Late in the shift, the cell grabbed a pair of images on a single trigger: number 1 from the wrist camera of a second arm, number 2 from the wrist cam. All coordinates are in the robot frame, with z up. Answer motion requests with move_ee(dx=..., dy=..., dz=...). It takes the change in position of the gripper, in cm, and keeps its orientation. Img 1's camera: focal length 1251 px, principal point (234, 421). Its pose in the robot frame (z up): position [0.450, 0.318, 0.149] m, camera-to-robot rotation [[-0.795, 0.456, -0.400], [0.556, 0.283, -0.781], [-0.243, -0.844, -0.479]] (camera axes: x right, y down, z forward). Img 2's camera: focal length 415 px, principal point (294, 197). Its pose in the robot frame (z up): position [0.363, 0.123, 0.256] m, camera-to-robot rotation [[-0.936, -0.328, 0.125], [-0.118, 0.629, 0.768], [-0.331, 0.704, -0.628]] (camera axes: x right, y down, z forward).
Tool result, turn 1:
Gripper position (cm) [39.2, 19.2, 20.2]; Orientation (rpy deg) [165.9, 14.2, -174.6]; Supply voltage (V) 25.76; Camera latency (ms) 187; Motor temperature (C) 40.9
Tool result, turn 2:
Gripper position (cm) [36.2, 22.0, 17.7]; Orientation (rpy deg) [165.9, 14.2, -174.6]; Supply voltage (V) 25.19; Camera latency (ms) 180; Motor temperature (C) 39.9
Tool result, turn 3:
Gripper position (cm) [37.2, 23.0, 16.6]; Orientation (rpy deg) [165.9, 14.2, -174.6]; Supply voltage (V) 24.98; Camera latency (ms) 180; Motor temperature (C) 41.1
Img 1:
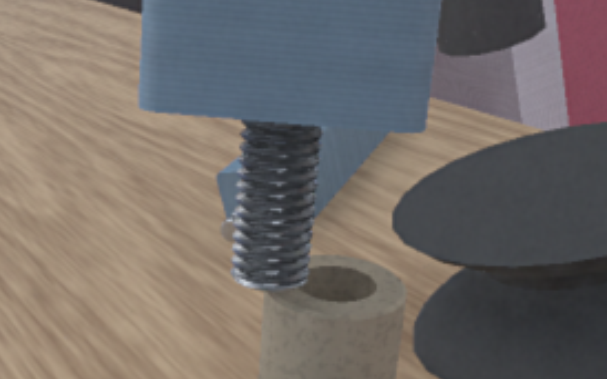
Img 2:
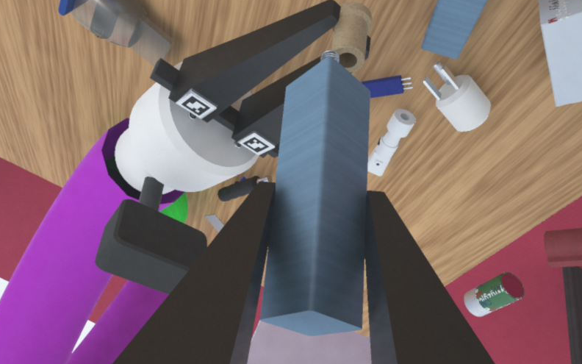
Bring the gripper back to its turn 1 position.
move_ee(dx=2.0, dy=-3.8, dz=3.6)
